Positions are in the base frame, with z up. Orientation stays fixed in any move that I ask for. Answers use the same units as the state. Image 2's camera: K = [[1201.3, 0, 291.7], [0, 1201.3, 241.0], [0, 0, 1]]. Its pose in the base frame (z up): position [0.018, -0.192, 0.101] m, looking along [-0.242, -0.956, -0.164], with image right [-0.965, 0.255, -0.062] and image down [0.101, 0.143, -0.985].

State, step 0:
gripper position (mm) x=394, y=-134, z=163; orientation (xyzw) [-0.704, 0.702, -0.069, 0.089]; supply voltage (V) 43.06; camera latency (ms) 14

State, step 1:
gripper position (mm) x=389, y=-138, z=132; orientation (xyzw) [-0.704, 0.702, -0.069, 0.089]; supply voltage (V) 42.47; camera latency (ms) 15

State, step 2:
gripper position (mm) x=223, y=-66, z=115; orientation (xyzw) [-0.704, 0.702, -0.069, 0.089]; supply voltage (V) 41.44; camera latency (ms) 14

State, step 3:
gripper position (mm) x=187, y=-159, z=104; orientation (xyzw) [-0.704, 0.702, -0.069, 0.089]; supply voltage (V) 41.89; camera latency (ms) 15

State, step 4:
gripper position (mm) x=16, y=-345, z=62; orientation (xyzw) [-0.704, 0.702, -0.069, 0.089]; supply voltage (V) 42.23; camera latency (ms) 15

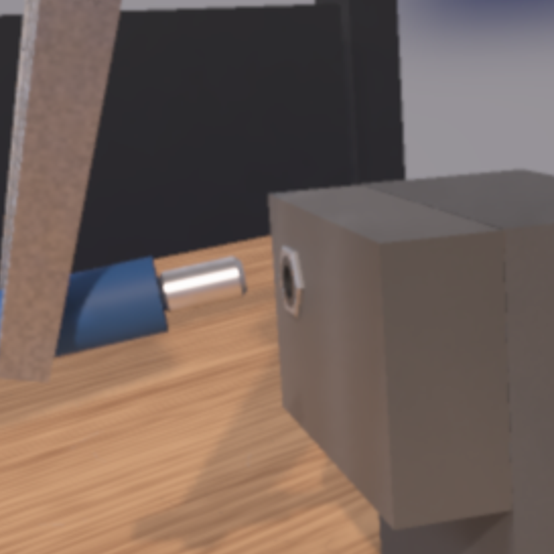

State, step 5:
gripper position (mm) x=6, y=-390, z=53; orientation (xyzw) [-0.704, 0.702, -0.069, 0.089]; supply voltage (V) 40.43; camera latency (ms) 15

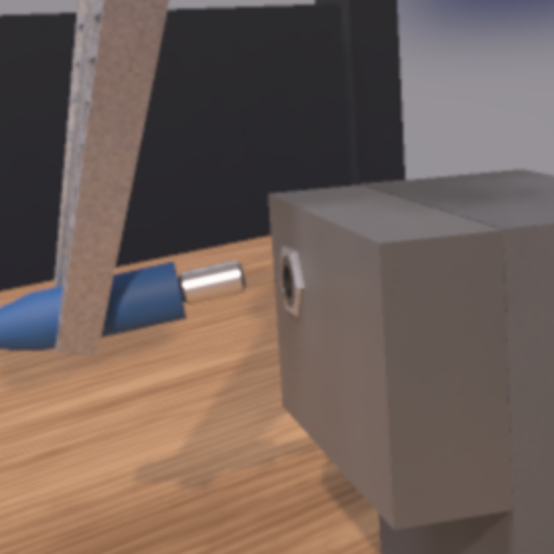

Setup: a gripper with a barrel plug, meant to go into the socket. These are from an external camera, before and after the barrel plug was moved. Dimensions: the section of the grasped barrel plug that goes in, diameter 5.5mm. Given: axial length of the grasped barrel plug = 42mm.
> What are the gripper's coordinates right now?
x=6, y=-390, z=53

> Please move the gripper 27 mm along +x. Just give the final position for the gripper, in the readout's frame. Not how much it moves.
x=33, y=-390, z=53
